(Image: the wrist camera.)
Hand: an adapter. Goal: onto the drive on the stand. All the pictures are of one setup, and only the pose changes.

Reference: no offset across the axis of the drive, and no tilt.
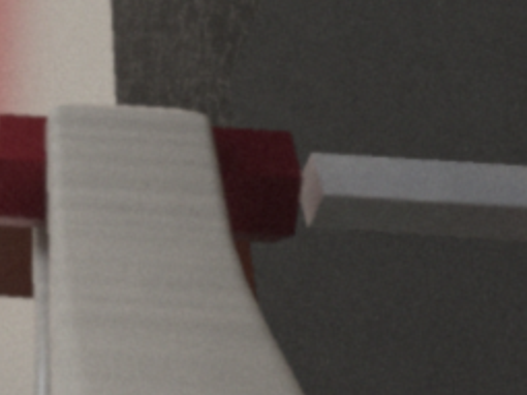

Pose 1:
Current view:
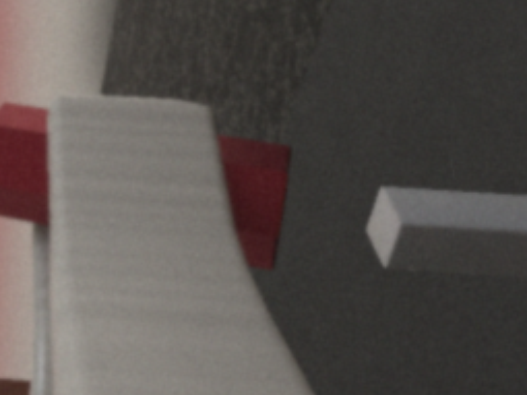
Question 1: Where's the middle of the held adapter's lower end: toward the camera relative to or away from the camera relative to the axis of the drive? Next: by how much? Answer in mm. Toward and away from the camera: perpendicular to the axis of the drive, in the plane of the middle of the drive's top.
away, 3.3 mm

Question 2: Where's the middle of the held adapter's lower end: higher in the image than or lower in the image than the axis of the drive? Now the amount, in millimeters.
higher, 1.3 mm

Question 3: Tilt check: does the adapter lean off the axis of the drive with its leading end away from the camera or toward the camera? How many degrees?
toward, 19°

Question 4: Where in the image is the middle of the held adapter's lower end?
[283, 208]

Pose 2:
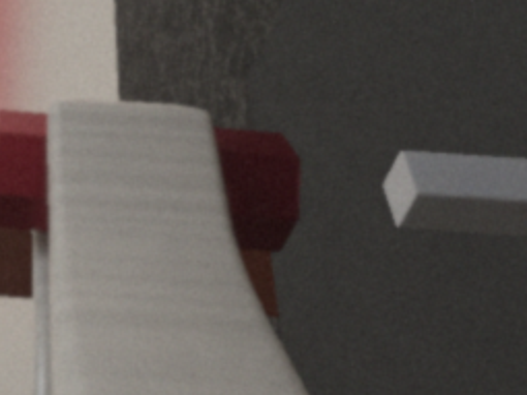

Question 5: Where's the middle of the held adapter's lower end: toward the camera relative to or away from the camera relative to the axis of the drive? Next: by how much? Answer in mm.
away, 4.0 mm

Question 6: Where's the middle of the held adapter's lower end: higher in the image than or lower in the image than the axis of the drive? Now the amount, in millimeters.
lower, 1.3 mm

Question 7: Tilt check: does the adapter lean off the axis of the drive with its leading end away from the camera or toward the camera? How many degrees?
0°

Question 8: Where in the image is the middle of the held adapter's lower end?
[283, 192]

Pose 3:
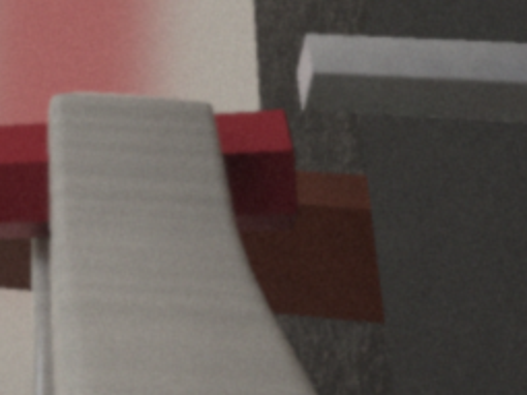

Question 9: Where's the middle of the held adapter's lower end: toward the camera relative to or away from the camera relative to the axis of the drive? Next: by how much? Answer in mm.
away, 0.7 mm

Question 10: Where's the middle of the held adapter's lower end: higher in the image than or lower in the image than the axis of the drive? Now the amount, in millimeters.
lower, 11.1 mm

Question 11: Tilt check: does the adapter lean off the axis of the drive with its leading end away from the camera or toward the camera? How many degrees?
toward, 4°

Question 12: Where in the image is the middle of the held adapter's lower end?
[289, 170]

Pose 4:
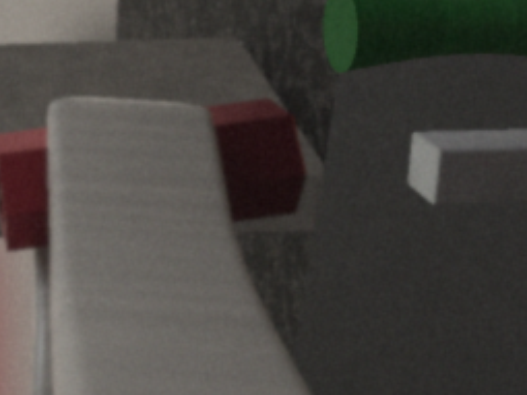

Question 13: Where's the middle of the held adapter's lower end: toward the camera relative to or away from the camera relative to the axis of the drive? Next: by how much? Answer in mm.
away, 5.9 mm

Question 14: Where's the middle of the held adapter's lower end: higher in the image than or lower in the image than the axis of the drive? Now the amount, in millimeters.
higher, 1.8 mm

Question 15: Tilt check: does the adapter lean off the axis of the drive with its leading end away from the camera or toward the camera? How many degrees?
away, 1°

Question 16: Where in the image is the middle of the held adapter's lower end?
[284, 154]
